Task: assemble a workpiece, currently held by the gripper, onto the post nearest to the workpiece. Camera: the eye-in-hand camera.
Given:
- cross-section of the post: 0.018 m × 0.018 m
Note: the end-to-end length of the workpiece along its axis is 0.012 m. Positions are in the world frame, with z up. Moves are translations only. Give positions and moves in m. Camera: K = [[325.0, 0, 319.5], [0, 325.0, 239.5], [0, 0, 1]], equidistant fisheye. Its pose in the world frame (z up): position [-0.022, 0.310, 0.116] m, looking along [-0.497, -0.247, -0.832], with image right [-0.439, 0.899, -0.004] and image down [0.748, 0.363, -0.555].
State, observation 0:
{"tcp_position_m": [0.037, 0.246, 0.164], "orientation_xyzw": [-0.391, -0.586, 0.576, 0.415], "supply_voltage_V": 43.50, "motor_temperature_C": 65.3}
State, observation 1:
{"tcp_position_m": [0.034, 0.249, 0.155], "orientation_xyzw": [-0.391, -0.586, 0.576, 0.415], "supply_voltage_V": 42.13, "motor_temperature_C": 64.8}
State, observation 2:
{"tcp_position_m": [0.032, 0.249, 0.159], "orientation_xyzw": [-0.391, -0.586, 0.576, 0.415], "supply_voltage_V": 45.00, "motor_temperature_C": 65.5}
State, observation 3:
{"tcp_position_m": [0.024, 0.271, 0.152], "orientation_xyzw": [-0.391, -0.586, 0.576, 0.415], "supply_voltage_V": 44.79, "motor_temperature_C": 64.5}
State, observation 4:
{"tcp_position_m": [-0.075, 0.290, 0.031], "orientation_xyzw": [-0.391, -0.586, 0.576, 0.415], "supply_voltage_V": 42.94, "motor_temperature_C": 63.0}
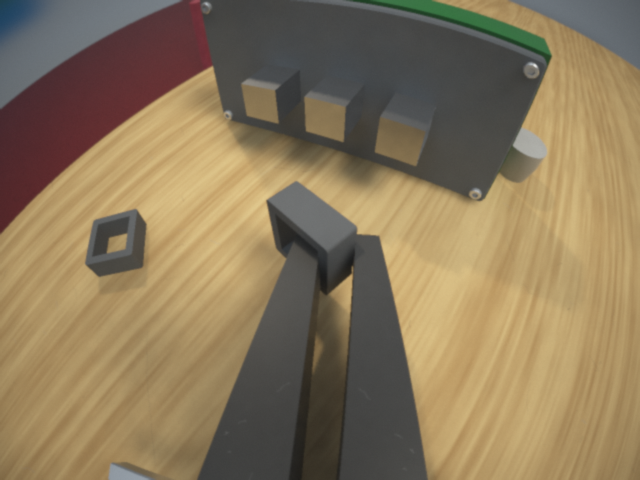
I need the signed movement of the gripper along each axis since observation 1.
[-0.109, 0.041, -0.124]
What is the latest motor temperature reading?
63.0 C
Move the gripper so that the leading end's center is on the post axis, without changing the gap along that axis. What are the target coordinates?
[-0.075, 0.300, 0.036]
